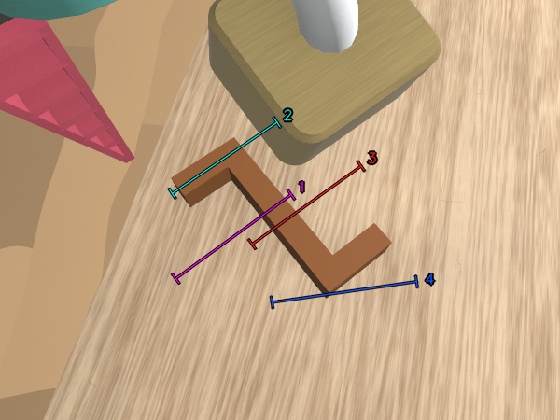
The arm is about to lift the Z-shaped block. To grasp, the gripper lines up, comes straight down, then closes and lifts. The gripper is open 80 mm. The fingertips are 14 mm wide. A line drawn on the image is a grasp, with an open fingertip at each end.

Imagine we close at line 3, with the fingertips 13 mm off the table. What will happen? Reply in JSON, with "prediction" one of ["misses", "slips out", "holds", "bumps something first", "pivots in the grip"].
{"prediction": "holds"}
